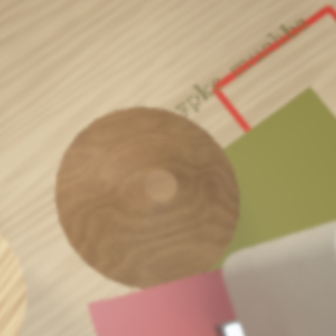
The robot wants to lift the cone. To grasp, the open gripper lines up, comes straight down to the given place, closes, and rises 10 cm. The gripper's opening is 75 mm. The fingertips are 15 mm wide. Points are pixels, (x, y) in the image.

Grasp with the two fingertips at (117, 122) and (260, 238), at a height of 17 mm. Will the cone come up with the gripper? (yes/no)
no
